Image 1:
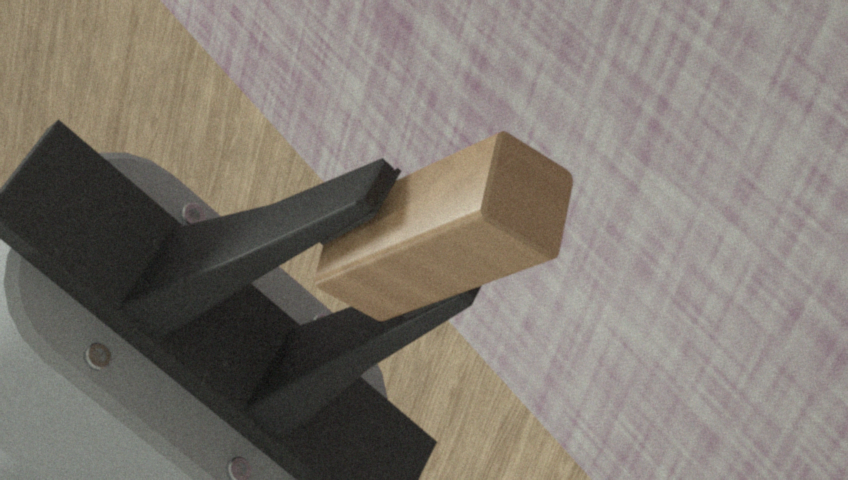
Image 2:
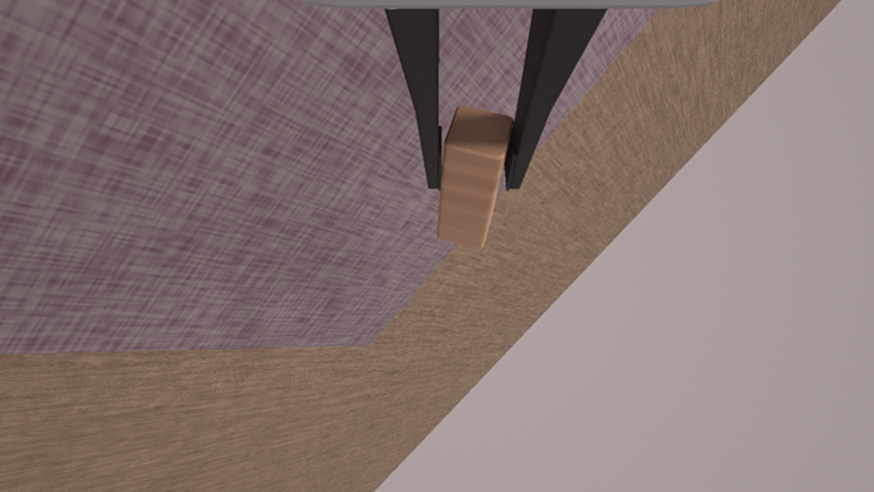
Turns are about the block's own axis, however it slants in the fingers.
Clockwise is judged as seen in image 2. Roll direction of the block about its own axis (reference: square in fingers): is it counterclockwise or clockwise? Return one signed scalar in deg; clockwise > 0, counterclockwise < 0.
16

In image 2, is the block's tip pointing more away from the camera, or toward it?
away
